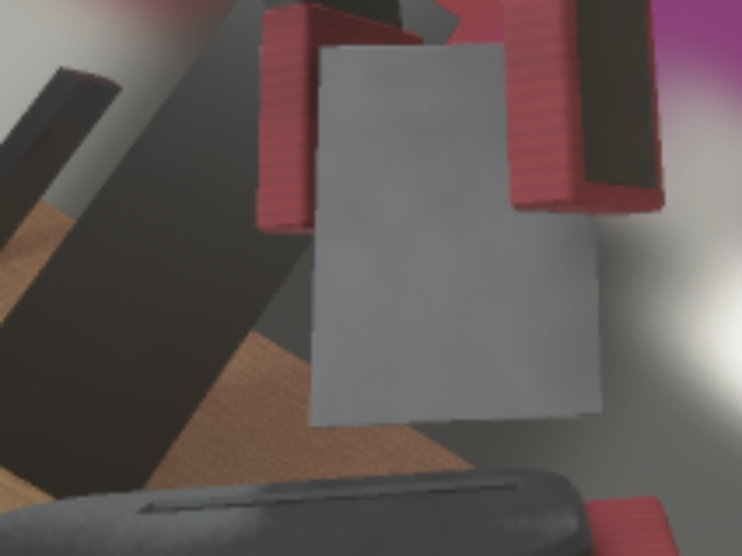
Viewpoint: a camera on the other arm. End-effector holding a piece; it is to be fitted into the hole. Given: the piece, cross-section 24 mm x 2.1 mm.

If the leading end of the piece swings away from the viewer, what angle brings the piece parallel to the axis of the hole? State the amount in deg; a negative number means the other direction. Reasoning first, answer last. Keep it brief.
Leading end at (457, 420)
30 mm back along its center line: (457, 68)
If it were straight, that would be at (450, 68)
The difference has a component of 0.0 px toward the viewer
At about 2.08 px/mm, that's 0.0 / 2.08 = 0.0 mm
Its back end leans asin(0.0 / 30) = 0° that way
=> 0
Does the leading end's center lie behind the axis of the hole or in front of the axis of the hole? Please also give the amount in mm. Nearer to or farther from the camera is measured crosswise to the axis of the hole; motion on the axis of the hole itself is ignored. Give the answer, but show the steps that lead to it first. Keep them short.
Leading end at (457, 420), hole at (336, 494)
Gap along the axis ≈ 2.0 mm
Pushed straight in, it lands at (458, 445)
Its miss has a component of 37.5 px away from the viewer
Scale that way ≈ 2.59 px/mm
Offset = 37.5 / 2.59 = 14.5 mm
=> behind, 14.5 mm
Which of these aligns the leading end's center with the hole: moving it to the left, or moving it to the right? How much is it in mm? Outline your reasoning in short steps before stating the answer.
Leading end at (457, 420), hole at (336, 494)
Gap along the axis ≈ 2.0 mm
Pushed straight in, it lands at (458, 445)
Its miss has a component of 122.0 px to the right
Scale that way ≈ 13.49 px/mm
Offset = 122.0 / 13.49 = 9.0 mm
=> left, 9.0 mm
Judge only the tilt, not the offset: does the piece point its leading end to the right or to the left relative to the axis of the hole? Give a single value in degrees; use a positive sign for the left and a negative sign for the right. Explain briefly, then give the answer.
Leading end at (457, 420)
30 mm back along its center line: (457, 68)
If it were straight, that would be at (450, 68)
The difference has a component of 7.0 px to the right
At about 11.18 px/mm, that's 7.0 / 11.18 = 0.6 mm
Its back end leans asin(0.6 / 30) = 1° that way, so its leading end points to the left
=> 1
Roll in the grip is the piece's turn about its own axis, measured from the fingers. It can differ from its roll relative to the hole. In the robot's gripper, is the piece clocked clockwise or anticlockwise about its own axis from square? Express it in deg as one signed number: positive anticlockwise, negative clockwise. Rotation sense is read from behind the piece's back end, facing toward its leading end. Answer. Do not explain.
32
